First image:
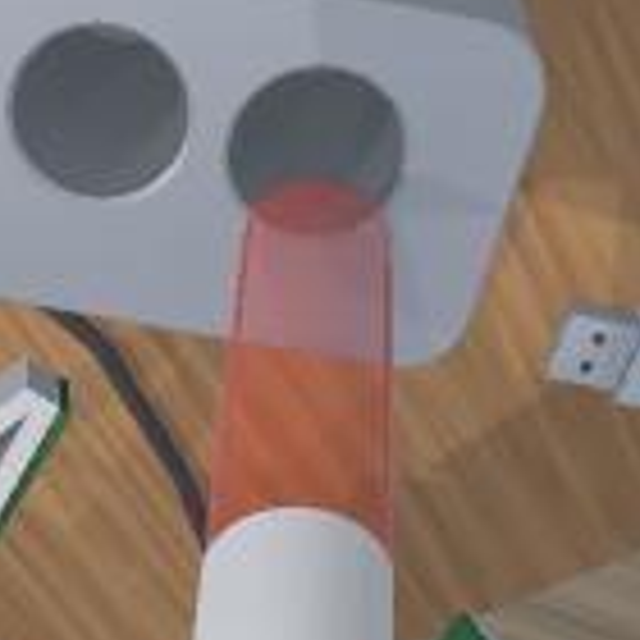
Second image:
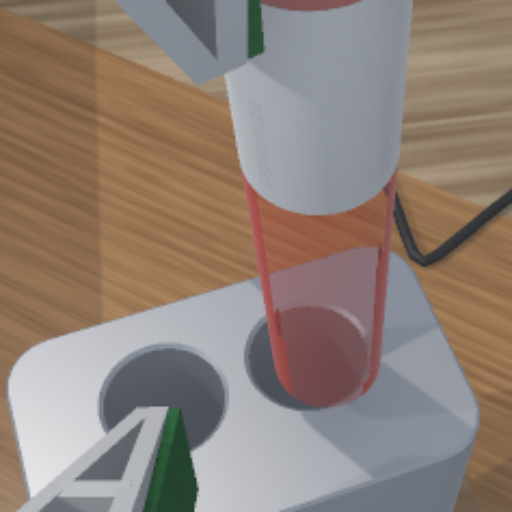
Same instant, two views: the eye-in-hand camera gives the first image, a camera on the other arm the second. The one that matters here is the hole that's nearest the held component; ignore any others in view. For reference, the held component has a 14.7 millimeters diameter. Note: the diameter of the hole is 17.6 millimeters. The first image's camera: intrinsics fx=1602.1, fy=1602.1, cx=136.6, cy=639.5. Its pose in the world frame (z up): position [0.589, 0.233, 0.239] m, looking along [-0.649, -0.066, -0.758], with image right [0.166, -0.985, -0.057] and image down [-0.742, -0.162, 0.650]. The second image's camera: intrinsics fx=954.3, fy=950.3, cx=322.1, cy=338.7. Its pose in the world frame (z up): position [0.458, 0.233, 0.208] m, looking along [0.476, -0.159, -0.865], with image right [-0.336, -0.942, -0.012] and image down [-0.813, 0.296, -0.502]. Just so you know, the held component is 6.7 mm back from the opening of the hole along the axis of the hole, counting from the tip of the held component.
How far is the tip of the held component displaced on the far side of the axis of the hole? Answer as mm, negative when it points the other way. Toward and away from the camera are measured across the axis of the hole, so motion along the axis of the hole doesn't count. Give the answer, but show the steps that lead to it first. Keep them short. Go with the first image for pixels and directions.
The first image: tip at x=316, y=241, hole at x=316, y=158
The second image: tip at x=327, y=360, hole at x=307, y=353
Let g be the gap along the axis, d the offset away from the first image's camera, and s the offset to the right in the first image
s ≈ -0.5 mm
In the first image it looks 7.8 mm out along the axis: 0.41 g + 0.91 d = 7.8
In the second image it looks -1.1 mm out along the axis: 0.49 g - 0.73 d + 0.48 s = -1.1
Solving: g = 6.6 mm, d = 5.6 mm
=> 5.6

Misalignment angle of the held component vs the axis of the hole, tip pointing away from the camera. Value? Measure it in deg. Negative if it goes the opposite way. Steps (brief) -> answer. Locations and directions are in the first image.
Tip at x=316, y=241
50 mm back along its center line: x=296, y=583
If it were straight, that would be at x=335, y=546
The difference has a component of 36.3 px further from the camera
At about 10.33 px/mm, that's 36.3 / 10.33 = 3.5 mm
Its tail end leans asin(3.5 / 50) = 4° that way, so its tip points nearer to the camera
=> -4

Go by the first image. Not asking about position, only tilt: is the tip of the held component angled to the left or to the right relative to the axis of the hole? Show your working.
Tip at x=316, y=241
50 mm back along its center line: x=296, y=583
If it were straight, that would be at x=335, y=546
The difference has a component of 41.7 px to the left
At about 13.17 px/mm, that's 41.7 / 13.17 = 3.2 mm
Its tail end leans asin(3.2 / 50) = 4° that way, so its tip points to the right
=> Right
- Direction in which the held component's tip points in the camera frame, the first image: [0.11, -0.70, 0.70]
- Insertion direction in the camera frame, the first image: [0.06, -0.65, 0.76]
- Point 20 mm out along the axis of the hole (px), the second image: x=304, y=278
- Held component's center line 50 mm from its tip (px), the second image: x=318, y=144
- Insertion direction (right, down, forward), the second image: [0.01, 0.50, 0.86]
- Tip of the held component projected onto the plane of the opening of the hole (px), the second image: x=327, y=382
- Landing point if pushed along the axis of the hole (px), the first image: x=315, y=210

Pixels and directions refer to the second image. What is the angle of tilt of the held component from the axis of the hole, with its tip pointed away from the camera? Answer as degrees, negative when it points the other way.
5

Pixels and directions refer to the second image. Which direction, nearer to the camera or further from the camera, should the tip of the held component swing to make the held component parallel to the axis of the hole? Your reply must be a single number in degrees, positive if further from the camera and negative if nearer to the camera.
-5

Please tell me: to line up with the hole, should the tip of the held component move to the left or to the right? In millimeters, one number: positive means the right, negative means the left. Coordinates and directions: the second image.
-2.8
